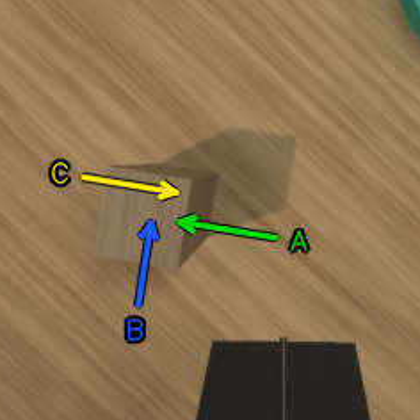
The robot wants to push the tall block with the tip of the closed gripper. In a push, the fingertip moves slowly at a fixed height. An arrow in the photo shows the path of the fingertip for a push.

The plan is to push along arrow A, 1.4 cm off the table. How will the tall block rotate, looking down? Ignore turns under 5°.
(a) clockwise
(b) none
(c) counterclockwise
a
